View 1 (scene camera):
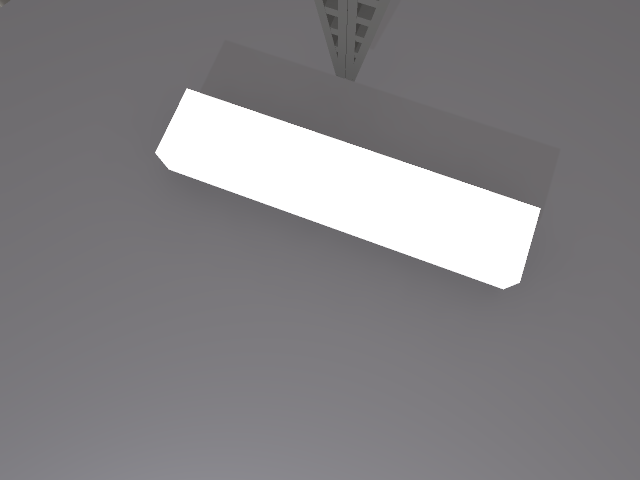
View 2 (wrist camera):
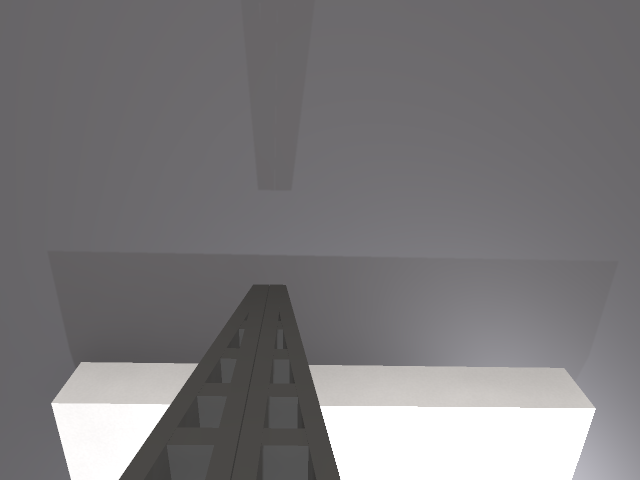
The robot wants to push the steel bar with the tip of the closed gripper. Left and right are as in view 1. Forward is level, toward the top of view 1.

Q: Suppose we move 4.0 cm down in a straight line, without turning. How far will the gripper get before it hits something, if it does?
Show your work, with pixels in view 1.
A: Path of the gripper's tip: (346, 74) to (343, 118)
Height above the table: 1.2 cm to -2.8 cm
After 1.3 cm, a finger hits the table at (354, 88).
Answer: About 1.3 cm
